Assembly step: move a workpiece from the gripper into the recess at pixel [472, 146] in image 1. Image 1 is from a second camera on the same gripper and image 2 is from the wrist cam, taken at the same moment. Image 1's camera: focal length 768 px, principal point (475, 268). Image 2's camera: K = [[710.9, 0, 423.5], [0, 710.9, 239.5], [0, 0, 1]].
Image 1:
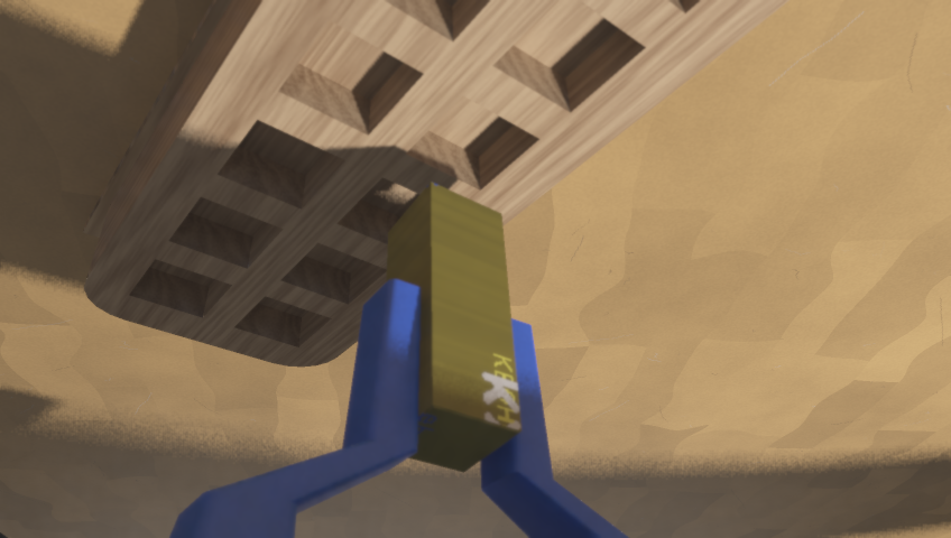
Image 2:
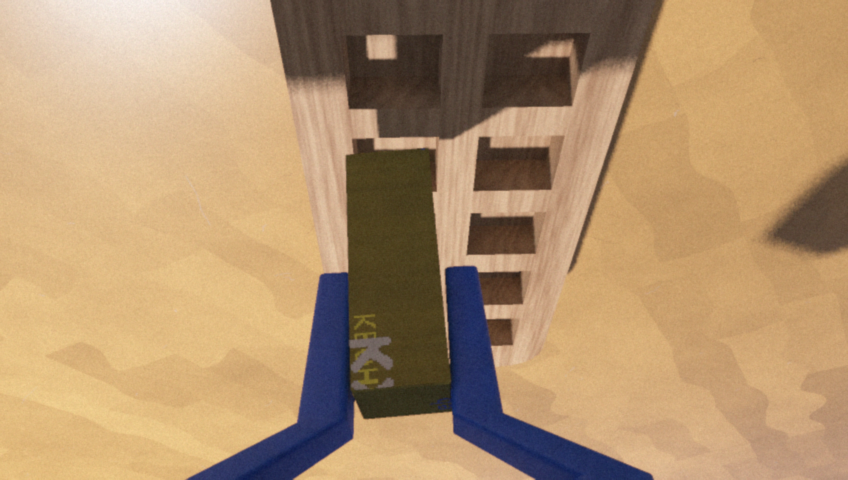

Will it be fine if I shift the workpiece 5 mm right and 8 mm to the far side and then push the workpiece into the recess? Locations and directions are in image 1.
Not yet. That move goes the wrong way. Tilt the workpiece's tail end 5° to the far side, pivoting on its tip. Twist it 4° clockwise, as seen from its tail end. Shift the workpiece 5 mm right and 8 mm to the near side. Then slide it straight in.
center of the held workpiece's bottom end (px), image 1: (444, 222)
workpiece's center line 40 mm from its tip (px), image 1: (449, 426)
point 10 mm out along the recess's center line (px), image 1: (473, 190)
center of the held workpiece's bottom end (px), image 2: (390, 174)
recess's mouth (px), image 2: (396, 166)
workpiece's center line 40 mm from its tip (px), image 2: (403, 386)
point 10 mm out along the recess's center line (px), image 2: (396, 205)
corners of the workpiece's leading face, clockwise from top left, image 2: (345, 153), (428, 146), (431, 192), (356, 199)
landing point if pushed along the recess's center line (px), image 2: (390, 133)
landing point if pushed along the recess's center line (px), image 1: (444, 178)
